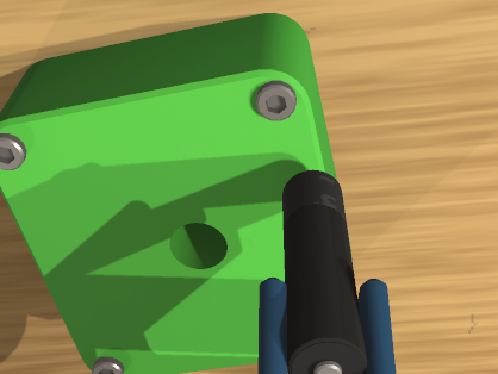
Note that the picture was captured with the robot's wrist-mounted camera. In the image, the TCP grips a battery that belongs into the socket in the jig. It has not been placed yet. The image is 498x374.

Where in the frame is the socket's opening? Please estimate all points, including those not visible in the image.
(198,246)

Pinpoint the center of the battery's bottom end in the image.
(312,194)

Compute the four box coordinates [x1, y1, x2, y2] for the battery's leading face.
[283, 169, 340, 218]

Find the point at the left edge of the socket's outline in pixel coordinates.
(169,244)

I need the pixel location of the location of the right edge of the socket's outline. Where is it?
(227,248)

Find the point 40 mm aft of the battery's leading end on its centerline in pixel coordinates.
(325,349)

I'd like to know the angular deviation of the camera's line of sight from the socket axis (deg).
37°

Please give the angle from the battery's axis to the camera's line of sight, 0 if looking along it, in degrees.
32°

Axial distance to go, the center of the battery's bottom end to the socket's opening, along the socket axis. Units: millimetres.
7 mm

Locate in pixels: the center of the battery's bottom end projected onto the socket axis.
(194,268)

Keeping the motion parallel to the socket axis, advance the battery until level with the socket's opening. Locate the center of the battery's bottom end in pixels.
(311,173)

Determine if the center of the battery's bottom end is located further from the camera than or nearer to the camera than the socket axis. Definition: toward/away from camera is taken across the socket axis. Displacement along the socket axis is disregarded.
nearer

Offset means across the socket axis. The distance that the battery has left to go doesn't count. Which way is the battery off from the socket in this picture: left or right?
right

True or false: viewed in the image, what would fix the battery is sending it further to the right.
False

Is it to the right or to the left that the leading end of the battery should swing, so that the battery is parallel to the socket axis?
right

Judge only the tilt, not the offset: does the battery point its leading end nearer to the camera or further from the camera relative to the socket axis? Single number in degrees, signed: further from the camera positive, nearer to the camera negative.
2

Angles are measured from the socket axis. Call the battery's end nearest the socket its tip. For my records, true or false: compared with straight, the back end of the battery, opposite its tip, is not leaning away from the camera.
True
